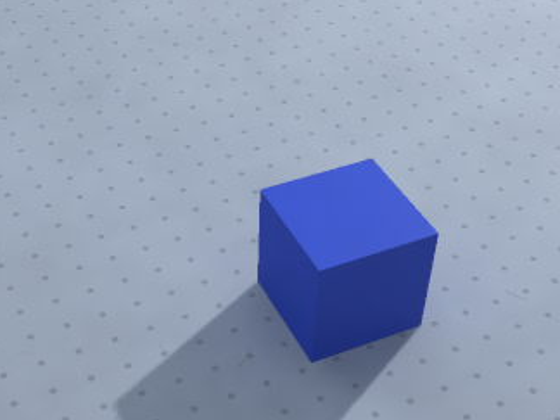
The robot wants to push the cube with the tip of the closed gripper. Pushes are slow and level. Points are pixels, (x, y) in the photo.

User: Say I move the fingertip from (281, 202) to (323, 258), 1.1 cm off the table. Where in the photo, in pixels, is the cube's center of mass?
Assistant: (342, 258)

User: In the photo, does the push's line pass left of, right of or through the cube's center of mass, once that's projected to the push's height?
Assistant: Through it

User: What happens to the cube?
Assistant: It slides along with almost no turn.
